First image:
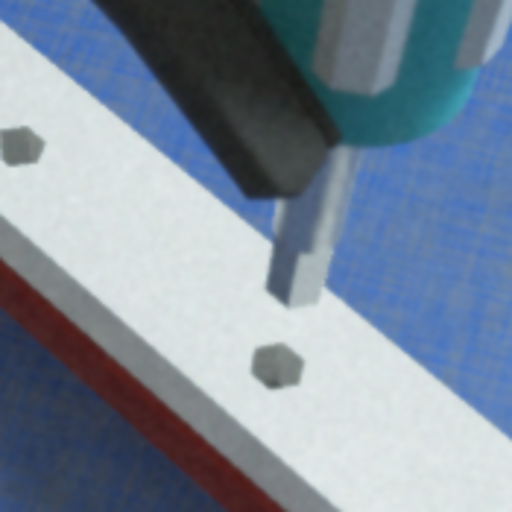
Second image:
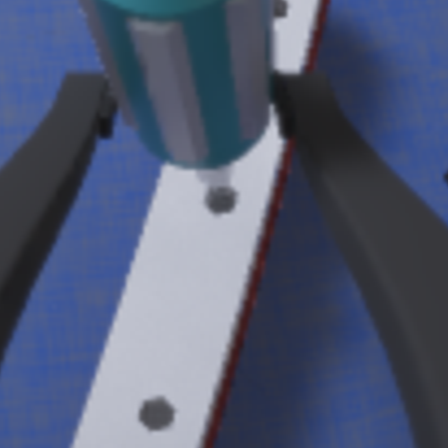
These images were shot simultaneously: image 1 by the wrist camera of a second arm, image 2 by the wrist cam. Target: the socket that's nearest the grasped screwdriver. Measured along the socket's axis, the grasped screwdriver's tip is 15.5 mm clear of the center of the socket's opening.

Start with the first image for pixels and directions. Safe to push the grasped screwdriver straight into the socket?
Yes. It's lined up and straight, so guide it straight in.
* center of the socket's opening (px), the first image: (276, 366)
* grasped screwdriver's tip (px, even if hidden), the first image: (294, 287)
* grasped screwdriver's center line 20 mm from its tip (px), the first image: (322, 158)
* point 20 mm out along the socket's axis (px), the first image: (299, 260)
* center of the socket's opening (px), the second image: (220, 199)
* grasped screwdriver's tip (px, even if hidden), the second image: (215, 173)
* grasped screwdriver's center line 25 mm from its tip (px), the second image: (205, 124)
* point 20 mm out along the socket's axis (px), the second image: (213, 166)
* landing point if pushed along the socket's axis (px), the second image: (220, 198)
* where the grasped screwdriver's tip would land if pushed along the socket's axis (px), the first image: (277, 366)
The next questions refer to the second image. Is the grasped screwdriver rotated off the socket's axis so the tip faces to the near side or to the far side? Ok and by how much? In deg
near side, 0.2°
